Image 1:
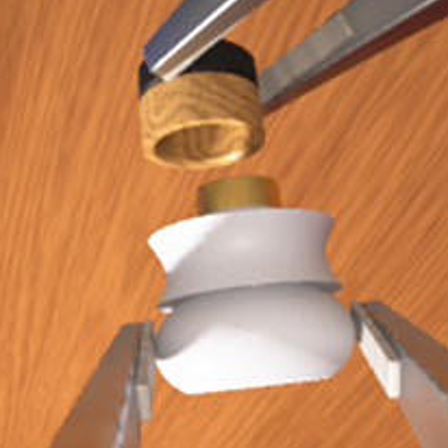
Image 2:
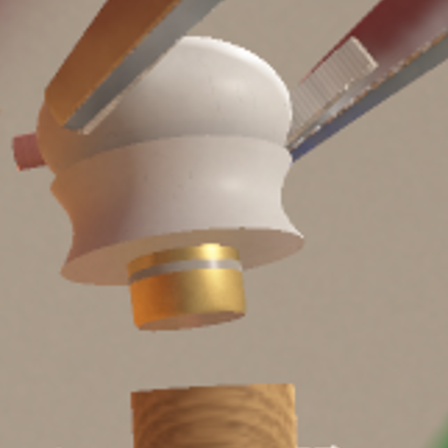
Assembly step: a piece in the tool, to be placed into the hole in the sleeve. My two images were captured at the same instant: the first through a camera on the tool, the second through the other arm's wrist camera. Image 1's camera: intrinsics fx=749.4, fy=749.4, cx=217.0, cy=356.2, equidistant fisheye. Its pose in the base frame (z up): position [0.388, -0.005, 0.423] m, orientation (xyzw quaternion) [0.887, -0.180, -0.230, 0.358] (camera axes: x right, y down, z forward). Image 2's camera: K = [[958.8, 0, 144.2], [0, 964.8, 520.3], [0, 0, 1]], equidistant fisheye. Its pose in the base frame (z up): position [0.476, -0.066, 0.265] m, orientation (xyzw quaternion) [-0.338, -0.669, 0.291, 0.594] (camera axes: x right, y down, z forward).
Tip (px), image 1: (236, 187)
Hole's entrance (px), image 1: (204, 145)
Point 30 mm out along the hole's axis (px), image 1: (216, 260)
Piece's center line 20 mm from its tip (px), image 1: (246, 267)
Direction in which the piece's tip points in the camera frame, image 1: [-0.11, -0.99, 0.05]
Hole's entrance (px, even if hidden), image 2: (212, 388)
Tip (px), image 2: (191, 321)
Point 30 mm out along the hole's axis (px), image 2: (203, 230)
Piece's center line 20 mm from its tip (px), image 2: (176, 215)
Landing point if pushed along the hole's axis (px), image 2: (194, 388)
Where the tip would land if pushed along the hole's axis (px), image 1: (231, 142)

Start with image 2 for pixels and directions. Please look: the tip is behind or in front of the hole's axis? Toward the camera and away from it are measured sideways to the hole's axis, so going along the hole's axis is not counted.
In front

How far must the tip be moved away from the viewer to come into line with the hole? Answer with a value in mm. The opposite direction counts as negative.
6

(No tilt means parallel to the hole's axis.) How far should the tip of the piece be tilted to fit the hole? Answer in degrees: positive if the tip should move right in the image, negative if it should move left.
-4°

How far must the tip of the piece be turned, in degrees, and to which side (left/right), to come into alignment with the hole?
4 degrees, left

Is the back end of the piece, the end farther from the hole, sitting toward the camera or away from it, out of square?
Away from it

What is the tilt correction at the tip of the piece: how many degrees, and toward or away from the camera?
2° away from the camera
